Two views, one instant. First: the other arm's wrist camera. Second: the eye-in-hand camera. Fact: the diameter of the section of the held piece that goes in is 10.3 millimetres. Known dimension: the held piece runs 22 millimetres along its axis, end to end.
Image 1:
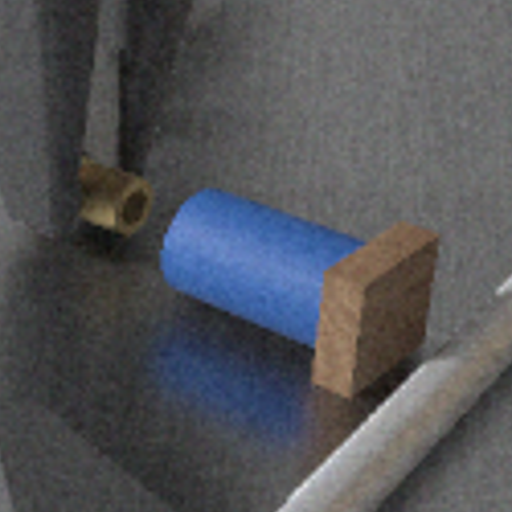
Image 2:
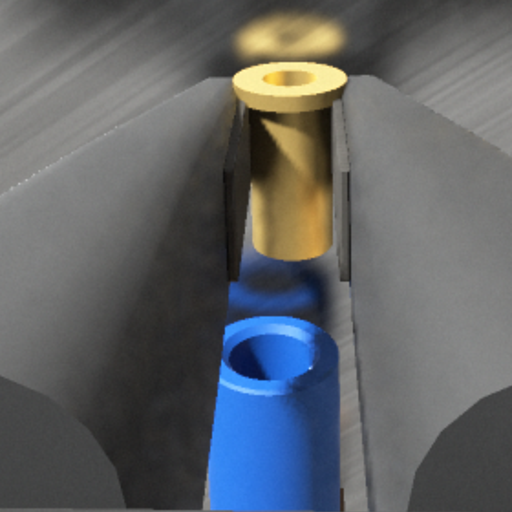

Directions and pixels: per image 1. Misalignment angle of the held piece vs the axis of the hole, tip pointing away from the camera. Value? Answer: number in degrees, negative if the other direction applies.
-0.1

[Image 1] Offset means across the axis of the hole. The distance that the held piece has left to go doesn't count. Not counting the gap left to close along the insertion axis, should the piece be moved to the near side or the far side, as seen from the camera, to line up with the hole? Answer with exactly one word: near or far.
near

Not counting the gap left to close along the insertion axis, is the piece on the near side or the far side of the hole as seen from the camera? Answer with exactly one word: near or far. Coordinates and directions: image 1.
far
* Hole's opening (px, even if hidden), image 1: [195, 238]
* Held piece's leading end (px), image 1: [134, 207]
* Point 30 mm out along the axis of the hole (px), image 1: [60, 185]
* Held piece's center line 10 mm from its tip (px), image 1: [90, 190]
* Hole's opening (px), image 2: [270, 350]
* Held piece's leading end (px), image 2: [292, 241]
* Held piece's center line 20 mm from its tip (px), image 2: [290, 94]
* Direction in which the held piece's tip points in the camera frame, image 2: [0.03, 0.96, 0.28]
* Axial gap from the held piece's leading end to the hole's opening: 15.7 mm
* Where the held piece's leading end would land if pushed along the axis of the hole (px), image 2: [294, 347]
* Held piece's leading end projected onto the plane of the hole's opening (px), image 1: [207, 235]
